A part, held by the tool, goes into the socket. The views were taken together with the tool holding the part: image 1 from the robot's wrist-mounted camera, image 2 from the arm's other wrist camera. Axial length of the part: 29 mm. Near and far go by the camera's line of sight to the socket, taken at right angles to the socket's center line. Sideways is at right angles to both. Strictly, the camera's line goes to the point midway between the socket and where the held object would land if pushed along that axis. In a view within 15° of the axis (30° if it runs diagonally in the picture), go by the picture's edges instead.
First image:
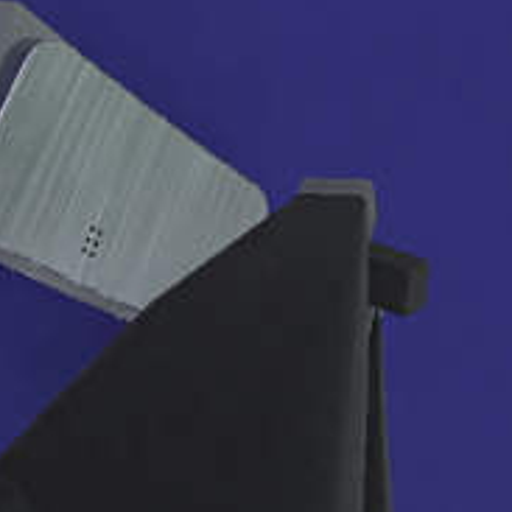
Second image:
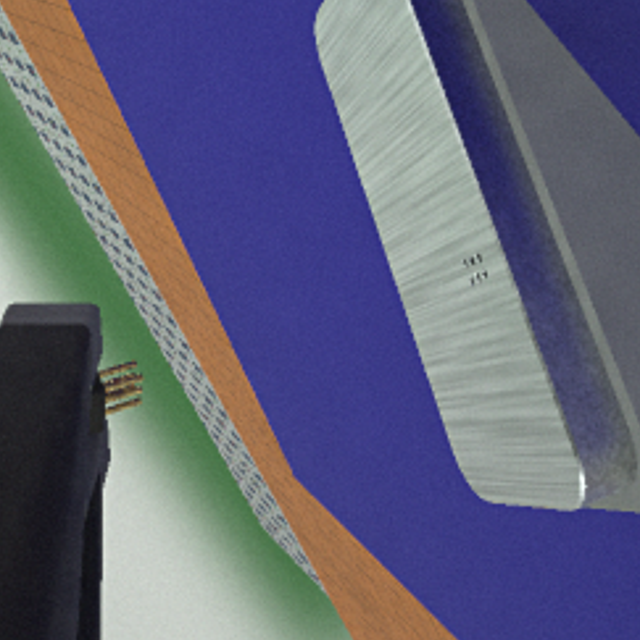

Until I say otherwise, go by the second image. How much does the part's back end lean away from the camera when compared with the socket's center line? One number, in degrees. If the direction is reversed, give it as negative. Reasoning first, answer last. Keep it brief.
If it were straight, the part would be seen about 84° from end-on
It's seen about 76° from end-on
Its back end leans 84 - 76 = 8° towards the camera, so its tip points away from the camera
So: -8
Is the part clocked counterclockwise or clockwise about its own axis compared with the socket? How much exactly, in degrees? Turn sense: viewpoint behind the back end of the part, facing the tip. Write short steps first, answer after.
Across its tip, its midline runs from (134, 373) to (142, 391)
Matched to the socket, that would run from (135, 371) to (141, 393)
So it's rolled about 35° counterclockwise
So: counterclockwise, 35 degrees
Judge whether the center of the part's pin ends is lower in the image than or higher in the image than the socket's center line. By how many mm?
lower, 1.1 mm
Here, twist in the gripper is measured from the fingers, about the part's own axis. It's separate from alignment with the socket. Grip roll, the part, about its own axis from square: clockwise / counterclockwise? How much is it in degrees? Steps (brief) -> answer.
Across its tip, its midline runs from (134, 373) to (142, 391)
Square in the fingers, that would run from (134, 376) to (142, 388)
So it's rolled about 16° clockwise
So: clockwise, 16 degrees
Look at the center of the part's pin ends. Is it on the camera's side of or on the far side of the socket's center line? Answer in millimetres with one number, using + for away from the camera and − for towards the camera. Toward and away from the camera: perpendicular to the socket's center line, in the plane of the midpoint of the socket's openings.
11.9
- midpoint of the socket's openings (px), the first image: (92, 242)
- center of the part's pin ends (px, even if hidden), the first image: (286, 236)
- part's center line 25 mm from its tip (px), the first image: (397, 282)
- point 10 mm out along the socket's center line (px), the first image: (122, 252)
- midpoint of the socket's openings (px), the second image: (474, 269)
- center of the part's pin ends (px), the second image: (138, 382)
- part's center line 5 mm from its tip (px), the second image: (104, 392)
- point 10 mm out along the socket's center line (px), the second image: (414, 287)
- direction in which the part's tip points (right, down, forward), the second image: [0.88, -0.15, 0.44]
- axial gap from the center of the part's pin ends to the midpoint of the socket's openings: 50.0 mm
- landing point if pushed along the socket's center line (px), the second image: (446, 285)
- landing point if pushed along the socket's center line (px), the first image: (110, 191)
